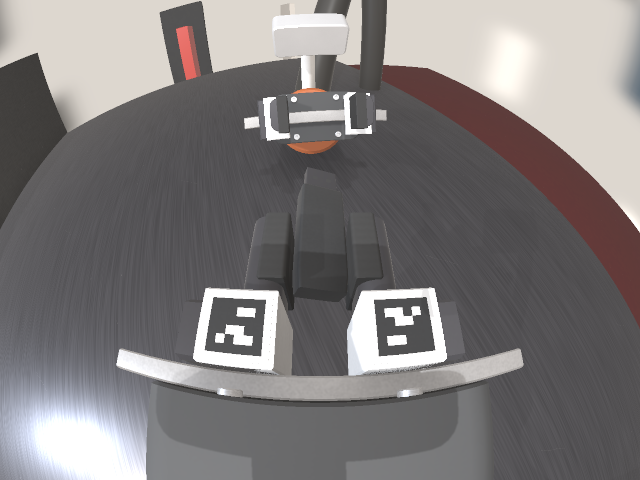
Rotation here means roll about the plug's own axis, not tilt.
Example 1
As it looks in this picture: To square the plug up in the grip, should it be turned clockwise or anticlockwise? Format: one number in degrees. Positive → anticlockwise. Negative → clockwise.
19
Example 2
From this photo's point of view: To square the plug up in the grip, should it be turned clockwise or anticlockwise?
anticlockwise
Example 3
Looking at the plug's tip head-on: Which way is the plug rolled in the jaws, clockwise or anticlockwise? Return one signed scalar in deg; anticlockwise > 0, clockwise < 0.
19
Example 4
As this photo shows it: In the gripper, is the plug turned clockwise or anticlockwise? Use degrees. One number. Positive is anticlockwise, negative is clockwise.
-19
